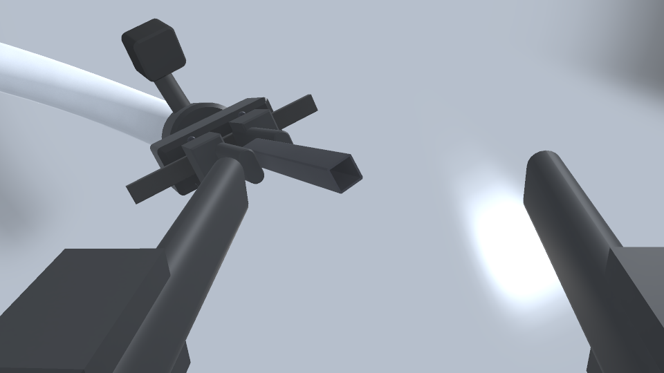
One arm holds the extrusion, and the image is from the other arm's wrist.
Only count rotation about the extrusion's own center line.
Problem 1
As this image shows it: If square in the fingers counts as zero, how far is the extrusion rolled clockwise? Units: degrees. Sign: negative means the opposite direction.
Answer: -5
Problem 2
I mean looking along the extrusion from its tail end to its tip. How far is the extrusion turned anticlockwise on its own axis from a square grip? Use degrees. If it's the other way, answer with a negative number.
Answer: -5
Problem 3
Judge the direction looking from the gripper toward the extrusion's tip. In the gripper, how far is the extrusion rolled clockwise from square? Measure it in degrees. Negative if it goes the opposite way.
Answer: 5
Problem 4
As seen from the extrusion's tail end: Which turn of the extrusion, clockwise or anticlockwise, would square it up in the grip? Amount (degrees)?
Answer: anticlockwise, 5°
